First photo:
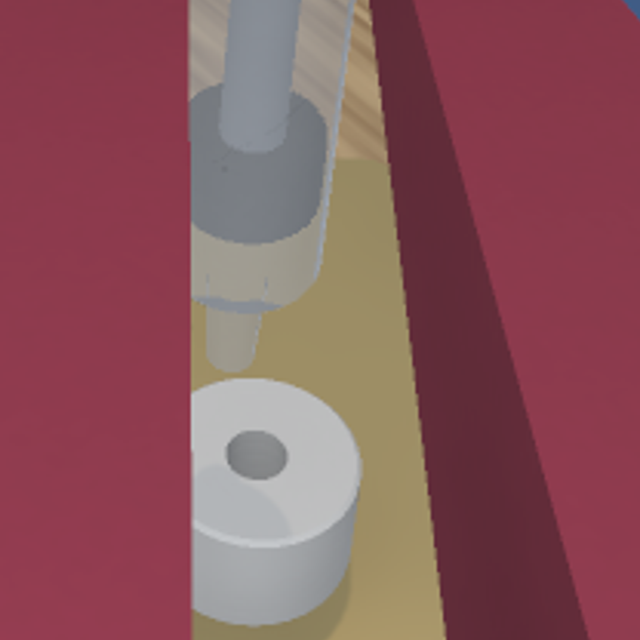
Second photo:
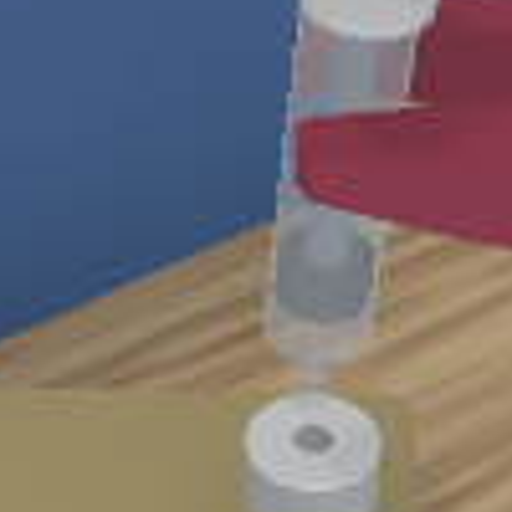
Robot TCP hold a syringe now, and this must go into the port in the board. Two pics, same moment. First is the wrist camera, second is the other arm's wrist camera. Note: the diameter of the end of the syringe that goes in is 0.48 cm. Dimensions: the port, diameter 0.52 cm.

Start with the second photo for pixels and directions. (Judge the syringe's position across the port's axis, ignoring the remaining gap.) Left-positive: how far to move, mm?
-1 mm
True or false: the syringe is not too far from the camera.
True
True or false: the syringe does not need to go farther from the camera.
False
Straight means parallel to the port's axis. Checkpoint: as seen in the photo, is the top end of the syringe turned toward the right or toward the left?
right
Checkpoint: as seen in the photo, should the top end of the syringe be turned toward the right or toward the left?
left
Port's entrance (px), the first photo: [256, 454]
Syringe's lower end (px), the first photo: [230, 354]
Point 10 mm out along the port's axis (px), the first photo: [265, 365]
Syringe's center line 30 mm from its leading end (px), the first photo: [258, 65]
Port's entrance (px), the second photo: [312, 439]
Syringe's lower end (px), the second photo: [306, 399]
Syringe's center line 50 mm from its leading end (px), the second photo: [351, 70]
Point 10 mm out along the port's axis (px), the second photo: [316, 382]
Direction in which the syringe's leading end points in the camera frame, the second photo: [-0.03, 0.69, 0.72]
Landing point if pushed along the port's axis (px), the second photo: [303, 454]
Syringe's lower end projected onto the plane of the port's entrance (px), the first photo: [222, 442]
